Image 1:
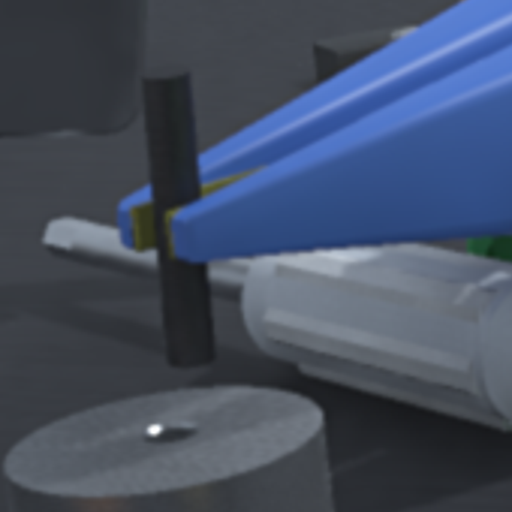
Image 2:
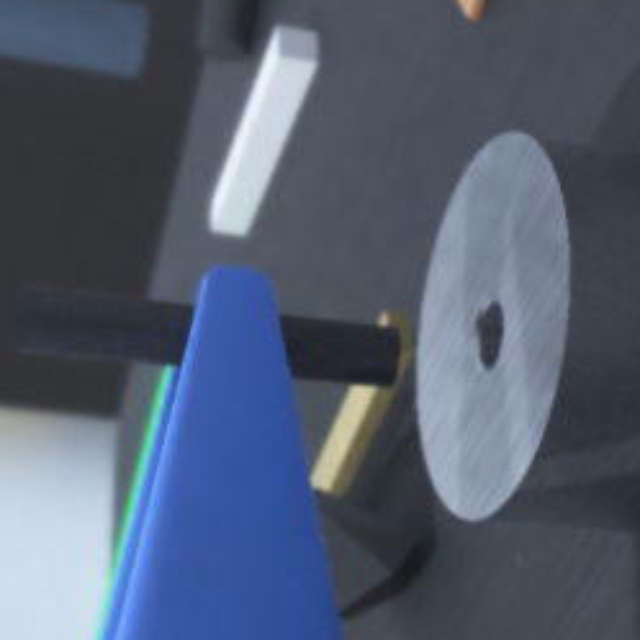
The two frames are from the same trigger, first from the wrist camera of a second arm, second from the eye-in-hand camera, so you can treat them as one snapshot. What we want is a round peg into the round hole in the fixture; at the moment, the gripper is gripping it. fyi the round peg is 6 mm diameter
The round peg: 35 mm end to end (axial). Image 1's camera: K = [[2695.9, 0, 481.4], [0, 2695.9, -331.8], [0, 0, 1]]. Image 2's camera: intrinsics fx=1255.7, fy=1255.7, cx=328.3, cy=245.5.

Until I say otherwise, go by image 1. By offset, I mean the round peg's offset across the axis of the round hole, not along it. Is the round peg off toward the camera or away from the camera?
toward the camera

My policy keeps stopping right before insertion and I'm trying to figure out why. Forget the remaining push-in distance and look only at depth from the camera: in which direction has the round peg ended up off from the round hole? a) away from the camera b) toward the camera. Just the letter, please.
b

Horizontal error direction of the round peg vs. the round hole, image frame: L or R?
R

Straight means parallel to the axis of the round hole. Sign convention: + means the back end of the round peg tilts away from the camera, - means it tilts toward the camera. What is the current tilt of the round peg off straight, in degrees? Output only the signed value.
-4.6

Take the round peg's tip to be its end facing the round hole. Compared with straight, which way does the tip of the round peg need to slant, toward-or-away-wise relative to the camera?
Toward the camera

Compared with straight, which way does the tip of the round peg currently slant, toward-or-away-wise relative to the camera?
Away from the camera

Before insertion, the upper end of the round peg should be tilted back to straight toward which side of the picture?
Left
